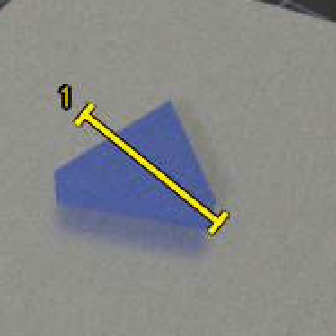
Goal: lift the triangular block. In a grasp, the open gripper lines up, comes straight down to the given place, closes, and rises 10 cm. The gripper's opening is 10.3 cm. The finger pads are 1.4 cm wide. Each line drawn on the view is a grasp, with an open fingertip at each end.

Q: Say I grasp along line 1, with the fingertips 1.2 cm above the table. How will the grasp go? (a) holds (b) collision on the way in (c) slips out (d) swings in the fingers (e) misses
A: a
